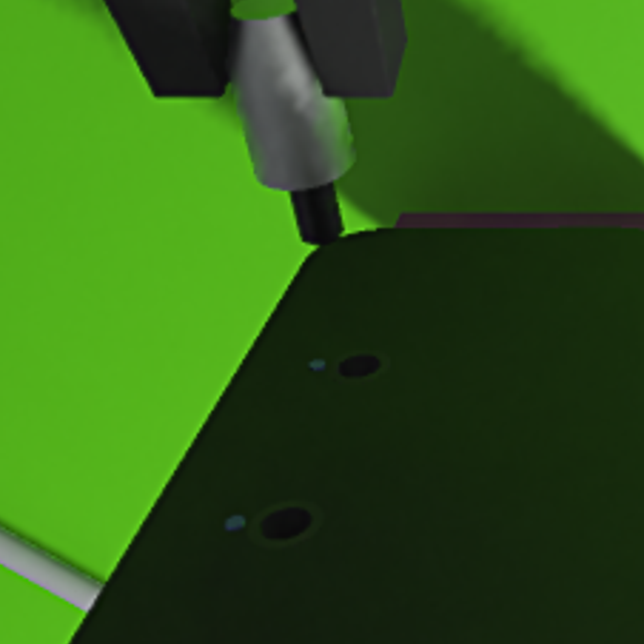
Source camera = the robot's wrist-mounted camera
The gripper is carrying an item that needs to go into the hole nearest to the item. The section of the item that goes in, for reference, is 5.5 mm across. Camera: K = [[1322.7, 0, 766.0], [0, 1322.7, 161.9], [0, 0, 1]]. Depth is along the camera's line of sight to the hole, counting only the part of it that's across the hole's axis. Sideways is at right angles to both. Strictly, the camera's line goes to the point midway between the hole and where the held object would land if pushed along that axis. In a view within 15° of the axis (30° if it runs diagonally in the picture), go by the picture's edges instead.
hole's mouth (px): (359, 366)
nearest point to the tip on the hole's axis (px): (339, 229)
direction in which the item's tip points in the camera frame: [0.03, 0.86, 0.52]
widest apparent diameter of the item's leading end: 32 px
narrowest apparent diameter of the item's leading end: 16 px
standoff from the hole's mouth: 21.1 mm
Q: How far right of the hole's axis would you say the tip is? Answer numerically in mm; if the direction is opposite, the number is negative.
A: -2.1
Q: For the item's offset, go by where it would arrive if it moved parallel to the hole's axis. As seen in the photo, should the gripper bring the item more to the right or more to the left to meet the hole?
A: It should bring it more to the right.
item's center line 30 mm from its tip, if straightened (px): (290, 14)
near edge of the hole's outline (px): (360, 377)
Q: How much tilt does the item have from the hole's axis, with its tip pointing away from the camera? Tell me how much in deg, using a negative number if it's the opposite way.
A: +6
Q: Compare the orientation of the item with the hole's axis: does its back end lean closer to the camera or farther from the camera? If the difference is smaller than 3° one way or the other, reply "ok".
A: closer
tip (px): (323, 237)
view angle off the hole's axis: 58°
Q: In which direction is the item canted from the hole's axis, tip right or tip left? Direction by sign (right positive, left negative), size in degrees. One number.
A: +4
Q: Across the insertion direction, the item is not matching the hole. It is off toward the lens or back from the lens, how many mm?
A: Toward the lens, 1.7 mm.
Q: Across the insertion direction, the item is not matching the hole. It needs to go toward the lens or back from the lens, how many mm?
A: Back from the lens, 1.7 mm.
